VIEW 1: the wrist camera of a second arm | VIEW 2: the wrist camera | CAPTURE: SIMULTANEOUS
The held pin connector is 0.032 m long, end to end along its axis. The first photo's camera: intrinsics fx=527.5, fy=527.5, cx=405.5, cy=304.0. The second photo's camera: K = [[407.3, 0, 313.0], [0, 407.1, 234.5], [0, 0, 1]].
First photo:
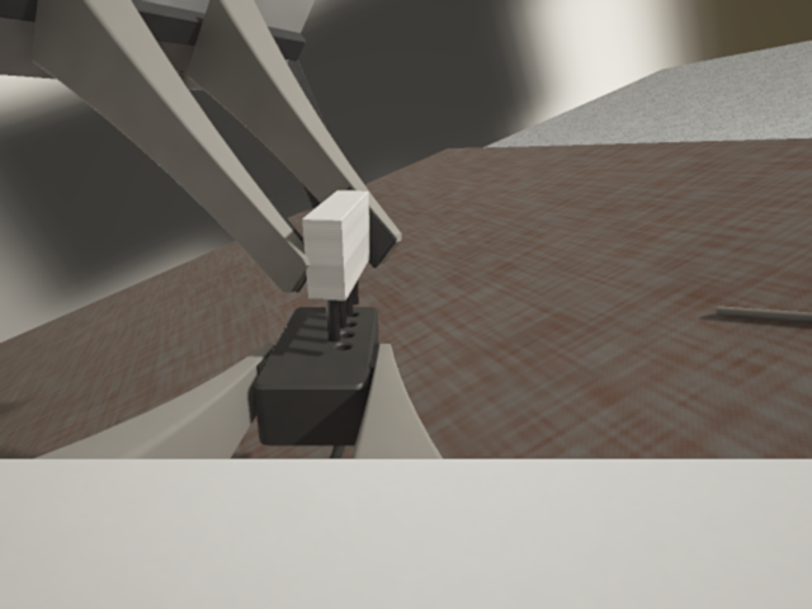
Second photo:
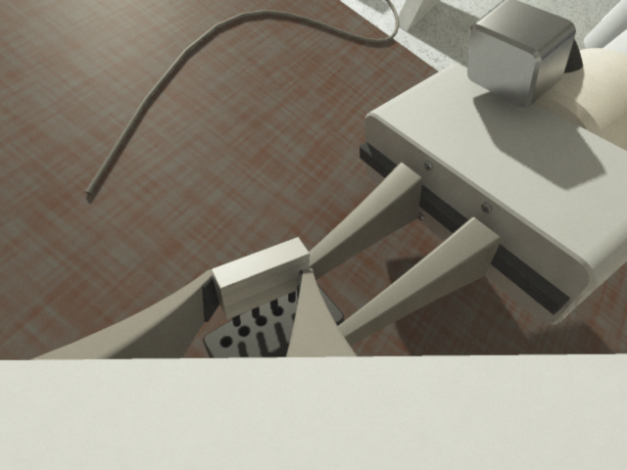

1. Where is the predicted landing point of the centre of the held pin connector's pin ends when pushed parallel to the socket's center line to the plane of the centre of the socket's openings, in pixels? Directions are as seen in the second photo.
[266, 318]
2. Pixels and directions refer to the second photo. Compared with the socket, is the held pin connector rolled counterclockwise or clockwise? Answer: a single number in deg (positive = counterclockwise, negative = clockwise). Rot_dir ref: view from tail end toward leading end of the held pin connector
-7
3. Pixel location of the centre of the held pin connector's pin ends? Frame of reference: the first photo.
[344, 319]
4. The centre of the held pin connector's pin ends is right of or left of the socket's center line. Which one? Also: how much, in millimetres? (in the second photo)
right, 5.9 mm
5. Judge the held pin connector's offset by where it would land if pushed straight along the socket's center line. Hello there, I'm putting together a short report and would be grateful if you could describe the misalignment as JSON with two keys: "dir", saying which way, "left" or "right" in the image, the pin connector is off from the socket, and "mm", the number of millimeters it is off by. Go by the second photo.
{"dir": "right", "mm": 5.9}
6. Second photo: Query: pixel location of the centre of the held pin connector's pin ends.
[265, 311]
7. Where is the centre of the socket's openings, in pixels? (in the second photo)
[252, 326]
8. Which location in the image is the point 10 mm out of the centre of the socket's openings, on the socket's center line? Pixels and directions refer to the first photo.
[346, 296]
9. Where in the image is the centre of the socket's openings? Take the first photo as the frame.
[347, 329]
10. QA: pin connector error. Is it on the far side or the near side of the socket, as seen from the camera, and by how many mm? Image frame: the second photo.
Far side, 2.3 mm
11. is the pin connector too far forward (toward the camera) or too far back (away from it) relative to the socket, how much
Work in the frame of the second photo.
too far back, 2.3 mm
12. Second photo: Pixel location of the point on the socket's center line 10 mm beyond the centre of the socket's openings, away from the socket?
[250, 313]
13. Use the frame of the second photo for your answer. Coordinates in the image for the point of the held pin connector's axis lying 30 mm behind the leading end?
[261, 265]
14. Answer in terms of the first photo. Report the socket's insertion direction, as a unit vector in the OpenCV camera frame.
[0.00, 0.94, 0.34]
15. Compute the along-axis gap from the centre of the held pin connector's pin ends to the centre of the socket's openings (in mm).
5.4 mm
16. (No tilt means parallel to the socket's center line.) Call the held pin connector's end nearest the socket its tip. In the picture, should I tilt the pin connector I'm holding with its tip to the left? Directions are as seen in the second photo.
No
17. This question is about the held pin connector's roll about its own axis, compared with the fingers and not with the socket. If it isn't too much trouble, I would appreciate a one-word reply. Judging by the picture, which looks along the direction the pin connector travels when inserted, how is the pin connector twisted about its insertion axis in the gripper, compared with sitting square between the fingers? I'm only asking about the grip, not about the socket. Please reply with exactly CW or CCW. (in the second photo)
CCW
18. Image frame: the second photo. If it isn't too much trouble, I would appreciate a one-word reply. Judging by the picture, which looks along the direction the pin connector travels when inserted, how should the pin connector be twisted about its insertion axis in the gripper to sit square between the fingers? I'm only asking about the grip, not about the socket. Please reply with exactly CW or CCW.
CW
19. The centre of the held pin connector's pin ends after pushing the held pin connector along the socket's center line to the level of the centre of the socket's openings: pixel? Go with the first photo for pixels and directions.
[345, 338]
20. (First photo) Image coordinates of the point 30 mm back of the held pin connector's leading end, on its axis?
[339, 212]
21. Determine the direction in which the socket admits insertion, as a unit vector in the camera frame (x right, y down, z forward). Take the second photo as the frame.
[-0.01, 0.65, 0.76]
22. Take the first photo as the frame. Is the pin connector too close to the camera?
Yes.
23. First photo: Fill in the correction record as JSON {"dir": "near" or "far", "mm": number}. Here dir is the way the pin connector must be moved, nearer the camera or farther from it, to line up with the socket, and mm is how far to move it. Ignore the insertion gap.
{"dir": "far", "mm": 6.3}
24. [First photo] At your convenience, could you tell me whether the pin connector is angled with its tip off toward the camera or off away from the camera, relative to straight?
Away
